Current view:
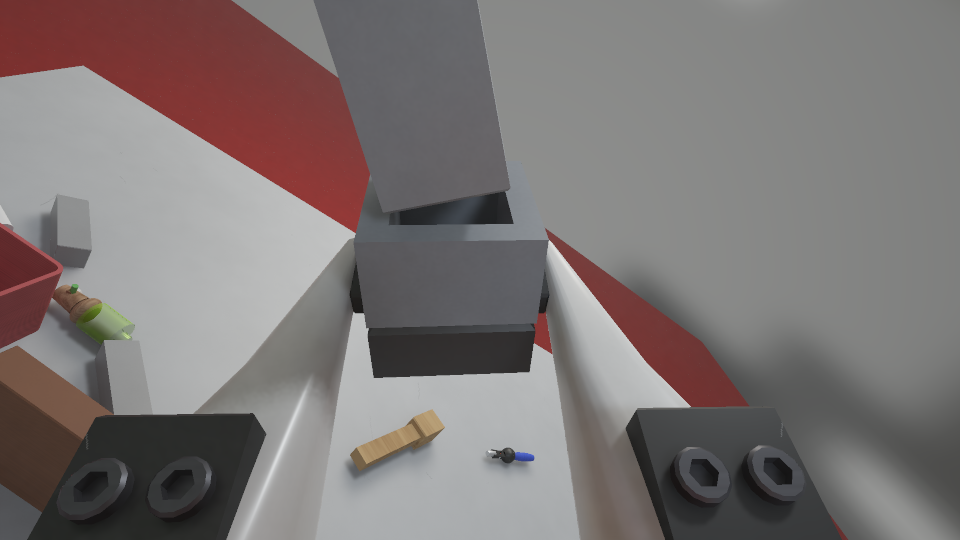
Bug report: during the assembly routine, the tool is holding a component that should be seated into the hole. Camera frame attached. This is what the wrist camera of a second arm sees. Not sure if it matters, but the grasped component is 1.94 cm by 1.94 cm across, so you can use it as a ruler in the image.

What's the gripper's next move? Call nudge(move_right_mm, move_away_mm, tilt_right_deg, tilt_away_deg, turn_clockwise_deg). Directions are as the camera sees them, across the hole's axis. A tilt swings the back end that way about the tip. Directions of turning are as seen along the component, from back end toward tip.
nudge(0.0, 1.7, 13, -8, -4)

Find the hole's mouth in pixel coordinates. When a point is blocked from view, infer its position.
[450, 195]

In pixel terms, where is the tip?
[450, 181]

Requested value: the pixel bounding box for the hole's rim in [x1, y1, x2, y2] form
[388, 170, 513, 225]

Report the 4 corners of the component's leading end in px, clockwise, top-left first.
[404, 174], [502, 155], [507, 190], [387, 213]

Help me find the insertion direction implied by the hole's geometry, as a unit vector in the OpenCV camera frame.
[-0.04, 0.80, 0.60]

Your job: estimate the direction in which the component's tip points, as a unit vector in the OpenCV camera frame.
[0.20, 0.85, 0.49]

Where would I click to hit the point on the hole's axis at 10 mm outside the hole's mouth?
[450, 139]

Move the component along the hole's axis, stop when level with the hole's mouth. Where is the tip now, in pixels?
[450, 199]
